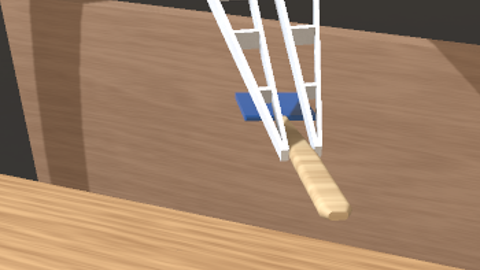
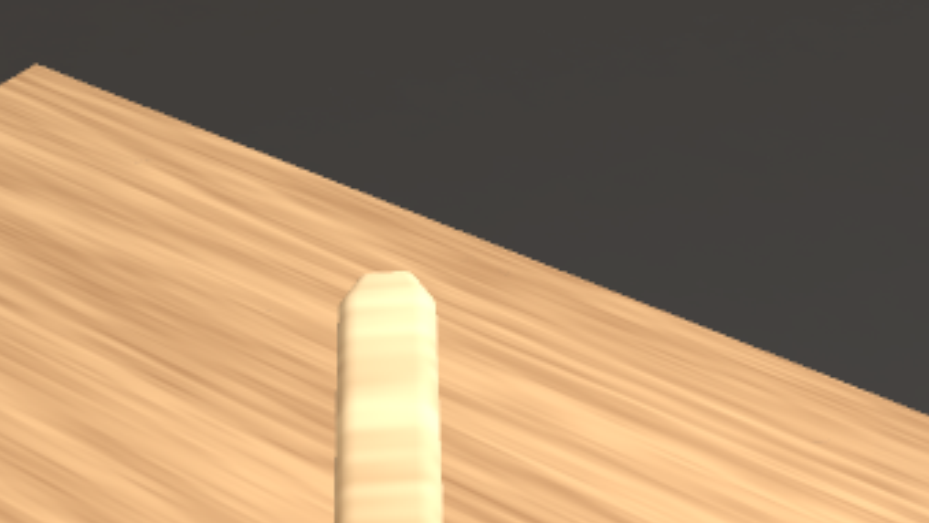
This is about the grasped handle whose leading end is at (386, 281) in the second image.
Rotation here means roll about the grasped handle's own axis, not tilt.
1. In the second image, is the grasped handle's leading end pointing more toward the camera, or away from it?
away
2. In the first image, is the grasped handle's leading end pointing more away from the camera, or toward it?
toward
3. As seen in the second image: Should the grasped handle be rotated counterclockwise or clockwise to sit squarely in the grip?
clockwise
